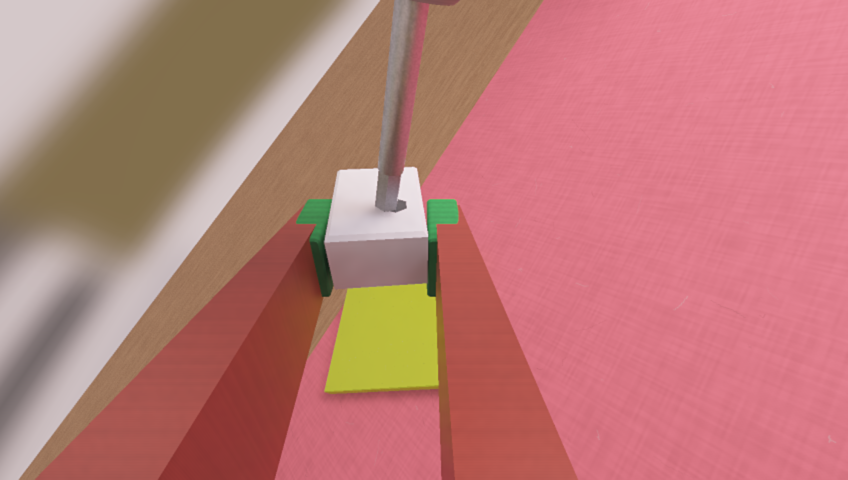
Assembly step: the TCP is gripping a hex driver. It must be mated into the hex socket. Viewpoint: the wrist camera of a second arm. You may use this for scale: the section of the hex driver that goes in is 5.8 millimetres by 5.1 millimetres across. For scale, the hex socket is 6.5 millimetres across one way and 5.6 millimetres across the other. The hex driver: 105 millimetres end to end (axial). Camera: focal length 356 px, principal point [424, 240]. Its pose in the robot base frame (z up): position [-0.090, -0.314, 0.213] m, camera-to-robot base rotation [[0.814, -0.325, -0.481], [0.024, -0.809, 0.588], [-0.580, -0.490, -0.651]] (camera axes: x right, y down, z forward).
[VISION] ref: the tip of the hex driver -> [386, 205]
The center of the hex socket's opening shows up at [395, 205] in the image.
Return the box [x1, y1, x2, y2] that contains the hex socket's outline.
[383, 198, 406, 212]

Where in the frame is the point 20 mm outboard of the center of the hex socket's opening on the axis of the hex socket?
[391, 125]

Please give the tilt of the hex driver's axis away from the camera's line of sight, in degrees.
55°

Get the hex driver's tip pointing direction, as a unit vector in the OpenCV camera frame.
[-0.17, 0.75, 0.63]

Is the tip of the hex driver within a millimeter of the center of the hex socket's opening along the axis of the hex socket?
Yes

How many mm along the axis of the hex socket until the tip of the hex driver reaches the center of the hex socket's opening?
0.8 mm

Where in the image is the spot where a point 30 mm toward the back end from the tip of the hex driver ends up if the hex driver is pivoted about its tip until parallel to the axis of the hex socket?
[376, 72]

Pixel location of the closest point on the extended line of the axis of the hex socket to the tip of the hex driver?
[395, 202]

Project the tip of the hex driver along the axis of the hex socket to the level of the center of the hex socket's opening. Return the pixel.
[386, 208]

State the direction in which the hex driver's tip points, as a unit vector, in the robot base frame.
[-0.69, -0.24, -0.68]

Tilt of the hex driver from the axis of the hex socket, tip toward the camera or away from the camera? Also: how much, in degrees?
Away, 2°

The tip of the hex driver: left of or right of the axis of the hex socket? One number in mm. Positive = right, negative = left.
-2.2

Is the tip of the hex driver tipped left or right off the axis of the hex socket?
Left

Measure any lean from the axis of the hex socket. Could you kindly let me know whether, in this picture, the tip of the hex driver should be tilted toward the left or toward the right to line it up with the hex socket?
The tip should be tilted toward the right.

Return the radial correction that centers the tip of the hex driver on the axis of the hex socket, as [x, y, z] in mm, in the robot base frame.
[1.4, 1.5, -1.5]

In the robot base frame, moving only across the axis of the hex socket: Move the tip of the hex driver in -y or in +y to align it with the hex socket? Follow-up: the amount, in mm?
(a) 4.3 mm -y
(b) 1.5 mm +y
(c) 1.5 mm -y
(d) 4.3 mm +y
b

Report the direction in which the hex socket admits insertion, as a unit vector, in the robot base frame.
[-0.56, -0.25, -0.79]

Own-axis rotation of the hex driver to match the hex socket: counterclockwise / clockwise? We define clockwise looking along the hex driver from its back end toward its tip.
Counterclockwise

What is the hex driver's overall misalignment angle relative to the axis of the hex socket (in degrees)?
9°
